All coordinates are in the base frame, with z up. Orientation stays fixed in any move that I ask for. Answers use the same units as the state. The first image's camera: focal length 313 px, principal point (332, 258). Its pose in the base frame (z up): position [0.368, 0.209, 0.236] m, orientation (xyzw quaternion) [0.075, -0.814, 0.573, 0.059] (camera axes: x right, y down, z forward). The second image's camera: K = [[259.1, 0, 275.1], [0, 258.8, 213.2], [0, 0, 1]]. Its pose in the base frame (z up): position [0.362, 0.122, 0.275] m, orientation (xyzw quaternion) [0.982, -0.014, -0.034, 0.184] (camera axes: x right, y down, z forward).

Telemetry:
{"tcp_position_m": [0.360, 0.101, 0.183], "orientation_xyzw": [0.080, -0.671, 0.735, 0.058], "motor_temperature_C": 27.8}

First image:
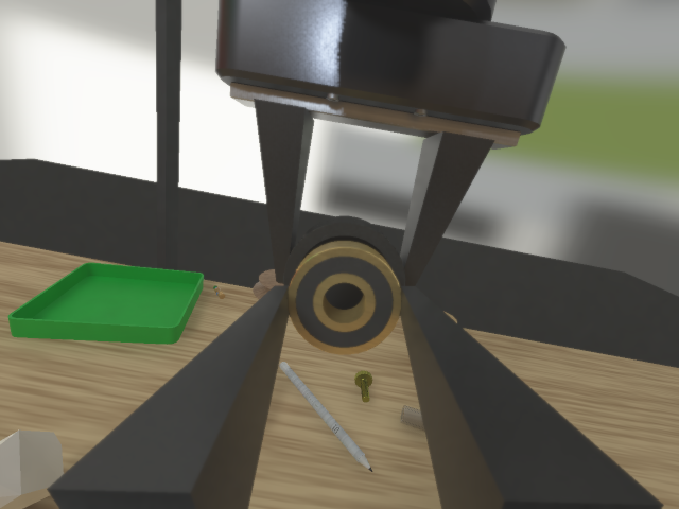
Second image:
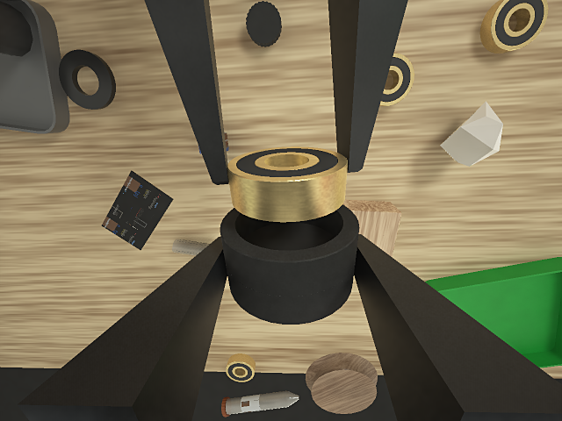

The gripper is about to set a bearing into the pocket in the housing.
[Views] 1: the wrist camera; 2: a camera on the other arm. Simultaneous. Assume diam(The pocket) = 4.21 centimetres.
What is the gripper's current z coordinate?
0.183
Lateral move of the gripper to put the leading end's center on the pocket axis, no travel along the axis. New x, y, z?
[0.360, 0.101, 0.183]
